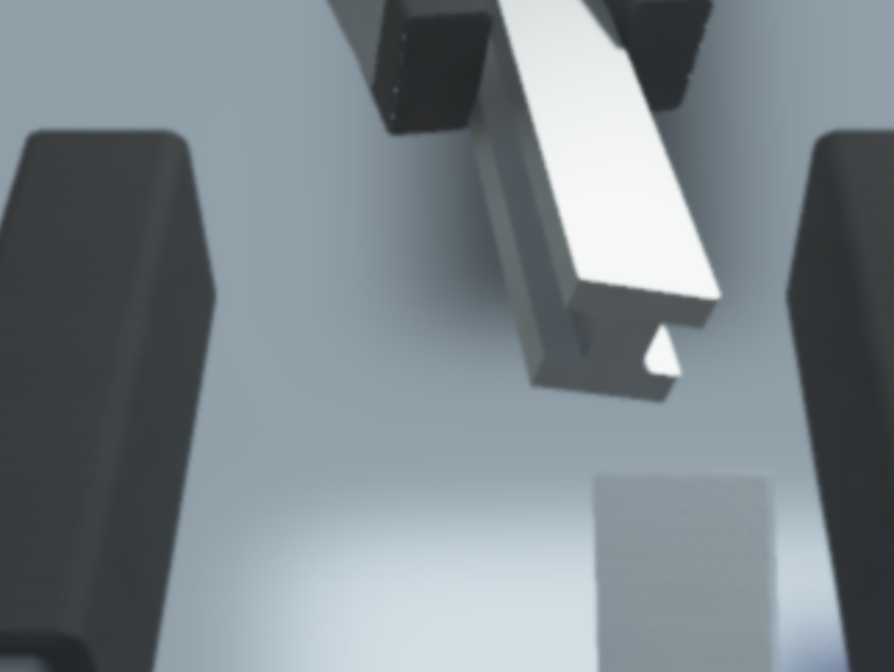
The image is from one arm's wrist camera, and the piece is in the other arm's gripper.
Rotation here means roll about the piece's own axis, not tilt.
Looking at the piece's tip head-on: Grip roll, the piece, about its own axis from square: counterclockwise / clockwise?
clockwise
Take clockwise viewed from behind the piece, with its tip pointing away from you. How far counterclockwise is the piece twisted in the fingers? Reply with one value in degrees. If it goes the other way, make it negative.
+10
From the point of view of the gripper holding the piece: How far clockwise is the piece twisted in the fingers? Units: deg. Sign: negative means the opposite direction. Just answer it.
-10
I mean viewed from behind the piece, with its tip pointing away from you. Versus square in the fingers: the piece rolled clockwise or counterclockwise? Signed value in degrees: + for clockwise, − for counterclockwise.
-10
